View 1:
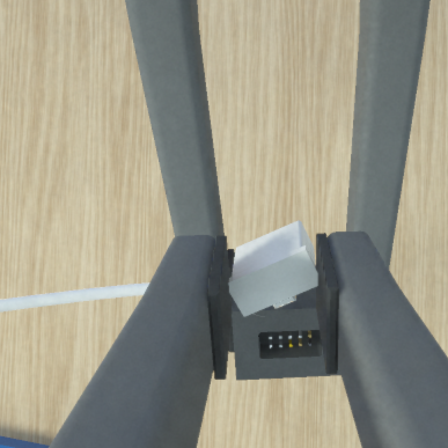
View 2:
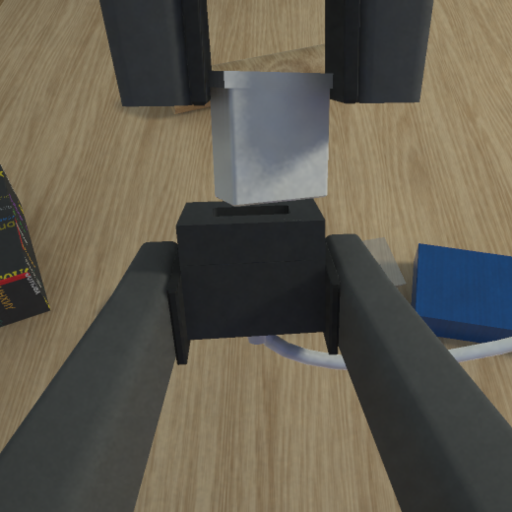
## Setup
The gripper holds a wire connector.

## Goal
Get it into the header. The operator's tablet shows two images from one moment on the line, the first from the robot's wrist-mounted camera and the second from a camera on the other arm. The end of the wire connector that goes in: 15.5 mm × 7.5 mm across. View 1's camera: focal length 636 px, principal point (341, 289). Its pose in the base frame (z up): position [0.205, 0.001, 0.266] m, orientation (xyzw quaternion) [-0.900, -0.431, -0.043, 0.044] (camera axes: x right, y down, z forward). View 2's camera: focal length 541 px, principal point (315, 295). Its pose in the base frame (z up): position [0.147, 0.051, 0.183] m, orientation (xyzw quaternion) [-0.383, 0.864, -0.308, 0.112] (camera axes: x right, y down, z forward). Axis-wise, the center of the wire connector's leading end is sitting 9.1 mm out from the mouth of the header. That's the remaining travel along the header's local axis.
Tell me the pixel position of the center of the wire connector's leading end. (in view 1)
(275, 248)
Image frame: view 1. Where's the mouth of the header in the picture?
(290, 344)
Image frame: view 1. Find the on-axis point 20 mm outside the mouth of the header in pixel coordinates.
(294, 392)
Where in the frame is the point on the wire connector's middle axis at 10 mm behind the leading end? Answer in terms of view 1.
(274, 267)
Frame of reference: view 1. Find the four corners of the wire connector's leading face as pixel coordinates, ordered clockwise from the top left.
(234, 247), (300, 219), (314, 248), (250, 275)
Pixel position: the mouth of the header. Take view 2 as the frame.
(251, 210)
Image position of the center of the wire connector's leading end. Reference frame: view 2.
(271, 197)
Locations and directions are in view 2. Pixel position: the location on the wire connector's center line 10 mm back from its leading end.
(271, 127)
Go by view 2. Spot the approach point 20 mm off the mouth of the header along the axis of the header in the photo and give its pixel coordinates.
(245, 108)
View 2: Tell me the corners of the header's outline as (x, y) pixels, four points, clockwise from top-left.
(213, 207), (287, 205), (290, 213), (211, 216)
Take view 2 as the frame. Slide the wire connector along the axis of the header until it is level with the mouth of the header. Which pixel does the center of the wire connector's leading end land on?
(274, 255)
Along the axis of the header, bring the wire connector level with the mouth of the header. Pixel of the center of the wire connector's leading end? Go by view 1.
(274, 232)
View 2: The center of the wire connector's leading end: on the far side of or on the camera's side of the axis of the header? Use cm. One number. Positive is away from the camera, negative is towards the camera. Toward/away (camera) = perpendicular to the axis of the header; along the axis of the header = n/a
-3.04
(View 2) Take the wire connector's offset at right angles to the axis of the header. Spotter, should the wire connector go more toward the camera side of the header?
No
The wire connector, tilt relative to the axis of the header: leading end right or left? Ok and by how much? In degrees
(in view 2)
2 deg left
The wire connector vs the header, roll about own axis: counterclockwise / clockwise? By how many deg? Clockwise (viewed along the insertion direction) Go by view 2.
24 deg counterclockwise
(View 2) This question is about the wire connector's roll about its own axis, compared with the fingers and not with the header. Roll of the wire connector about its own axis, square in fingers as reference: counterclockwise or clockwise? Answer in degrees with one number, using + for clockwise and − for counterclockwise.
-24
